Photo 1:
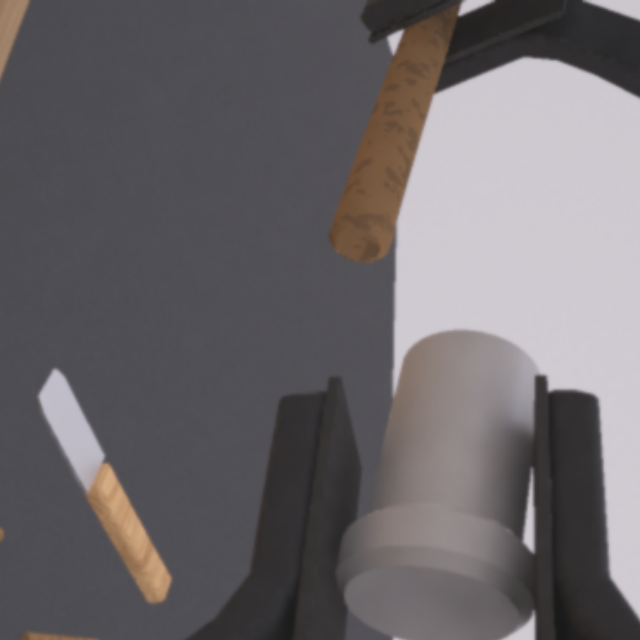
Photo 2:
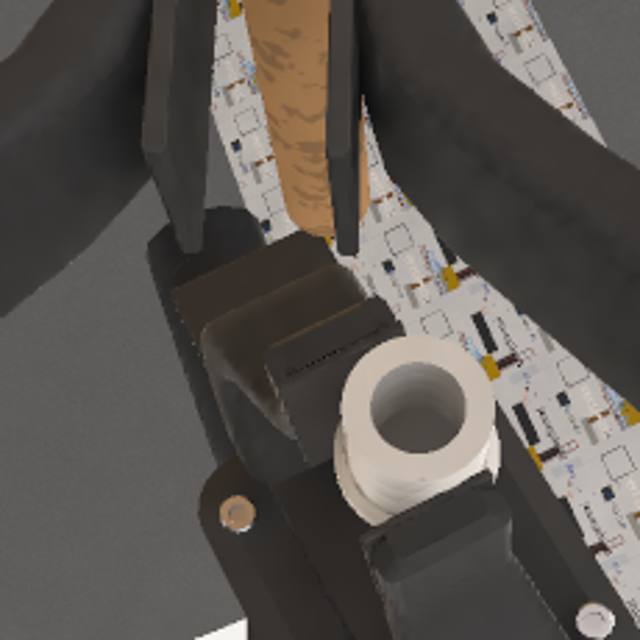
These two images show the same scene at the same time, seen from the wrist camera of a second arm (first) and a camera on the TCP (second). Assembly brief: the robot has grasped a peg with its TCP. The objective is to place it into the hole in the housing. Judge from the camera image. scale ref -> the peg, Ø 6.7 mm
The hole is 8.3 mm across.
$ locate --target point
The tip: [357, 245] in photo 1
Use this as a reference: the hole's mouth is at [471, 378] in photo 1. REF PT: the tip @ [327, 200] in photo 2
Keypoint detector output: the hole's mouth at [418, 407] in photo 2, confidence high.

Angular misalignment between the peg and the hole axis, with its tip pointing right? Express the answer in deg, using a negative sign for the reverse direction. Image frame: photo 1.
1
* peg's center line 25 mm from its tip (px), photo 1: [400, 114]
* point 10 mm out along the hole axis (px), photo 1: [485, 303]
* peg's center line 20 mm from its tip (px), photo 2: [311, 92]
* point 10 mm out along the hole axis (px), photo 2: [419, 379]
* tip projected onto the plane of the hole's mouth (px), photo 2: [336, 269]
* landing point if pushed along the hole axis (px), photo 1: [319, 365]
